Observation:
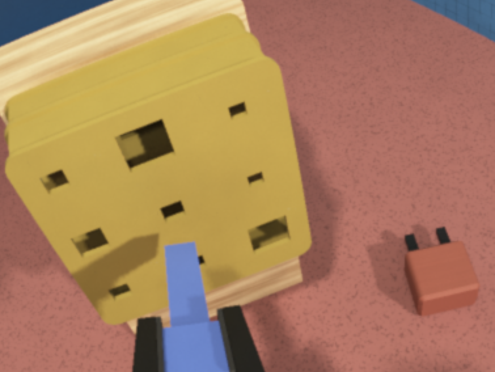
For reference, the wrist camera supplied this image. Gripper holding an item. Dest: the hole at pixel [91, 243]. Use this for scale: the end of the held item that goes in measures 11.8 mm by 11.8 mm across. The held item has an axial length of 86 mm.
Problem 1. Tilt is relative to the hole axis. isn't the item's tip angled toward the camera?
no
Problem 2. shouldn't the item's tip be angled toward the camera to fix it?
yes
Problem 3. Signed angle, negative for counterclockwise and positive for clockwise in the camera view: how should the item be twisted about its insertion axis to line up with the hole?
-12°
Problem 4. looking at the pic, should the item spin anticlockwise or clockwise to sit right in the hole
anticlockwise
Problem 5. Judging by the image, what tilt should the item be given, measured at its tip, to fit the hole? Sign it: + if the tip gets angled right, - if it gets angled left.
-7°
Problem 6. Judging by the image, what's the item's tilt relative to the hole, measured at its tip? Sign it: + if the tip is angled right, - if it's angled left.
7°
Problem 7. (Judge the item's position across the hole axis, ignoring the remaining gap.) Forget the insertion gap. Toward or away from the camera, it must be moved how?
Away from the camera
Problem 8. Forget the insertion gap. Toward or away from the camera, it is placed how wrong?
Too much toward the camera
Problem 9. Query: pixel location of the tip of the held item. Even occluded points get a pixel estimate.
[181, 256]
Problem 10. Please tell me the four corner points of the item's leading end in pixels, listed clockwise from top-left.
[166, 246], [193, 242], [196, 266], [169, 269]
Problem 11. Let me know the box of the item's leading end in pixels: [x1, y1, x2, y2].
[166, 242, 196, 269]
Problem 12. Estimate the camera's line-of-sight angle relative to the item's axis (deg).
27
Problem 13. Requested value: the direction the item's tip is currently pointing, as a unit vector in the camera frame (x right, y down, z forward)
[-0.04, -0.35, 0.94]
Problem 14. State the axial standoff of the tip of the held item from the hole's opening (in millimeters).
25.5
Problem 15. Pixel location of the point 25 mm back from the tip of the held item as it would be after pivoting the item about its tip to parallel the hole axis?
[198, 305]
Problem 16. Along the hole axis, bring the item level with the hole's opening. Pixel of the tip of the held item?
[166, 213]
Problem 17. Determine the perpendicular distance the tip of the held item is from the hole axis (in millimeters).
34.6
